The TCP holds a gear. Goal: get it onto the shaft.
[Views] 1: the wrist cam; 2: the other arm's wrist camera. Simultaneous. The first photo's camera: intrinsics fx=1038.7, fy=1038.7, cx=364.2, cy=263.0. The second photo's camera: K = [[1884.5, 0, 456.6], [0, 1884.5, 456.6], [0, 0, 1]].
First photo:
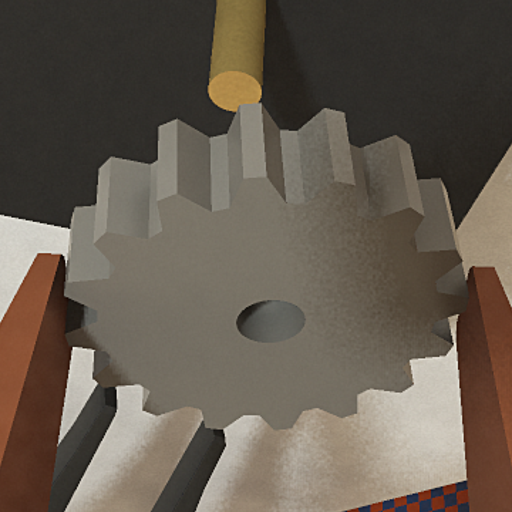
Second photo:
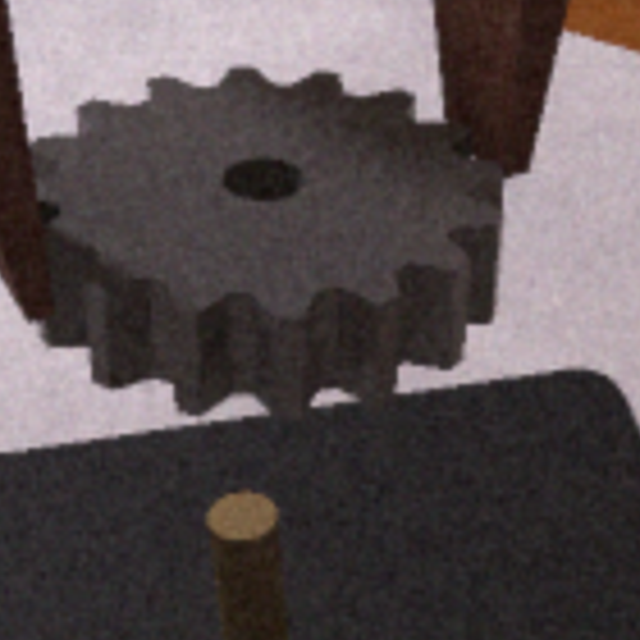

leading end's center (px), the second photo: (264, 278)
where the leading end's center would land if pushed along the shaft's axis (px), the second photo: (283, 495)

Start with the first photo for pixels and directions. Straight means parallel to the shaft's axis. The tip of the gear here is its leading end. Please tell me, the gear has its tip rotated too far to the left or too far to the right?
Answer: Too far to the left.

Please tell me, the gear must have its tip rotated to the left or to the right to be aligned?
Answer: To the right.
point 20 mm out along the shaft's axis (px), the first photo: (228, 177)
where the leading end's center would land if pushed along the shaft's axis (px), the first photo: (272, 88)
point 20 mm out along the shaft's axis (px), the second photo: (229, 398)
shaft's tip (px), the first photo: (235, 91)

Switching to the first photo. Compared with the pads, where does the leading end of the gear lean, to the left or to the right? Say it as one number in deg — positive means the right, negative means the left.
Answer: -5
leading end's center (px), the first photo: (266, 249)
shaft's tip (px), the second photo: (242, 515)
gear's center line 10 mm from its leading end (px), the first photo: (269, 302)

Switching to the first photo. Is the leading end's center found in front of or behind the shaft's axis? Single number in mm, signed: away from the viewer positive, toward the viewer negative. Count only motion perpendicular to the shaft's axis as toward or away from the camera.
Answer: -1.2

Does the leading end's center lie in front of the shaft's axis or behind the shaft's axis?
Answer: in front
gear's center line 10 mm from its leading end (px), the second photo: (263, 205)

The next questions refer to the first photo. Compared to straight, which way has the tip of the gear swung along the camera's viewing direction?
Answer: Away from the camera
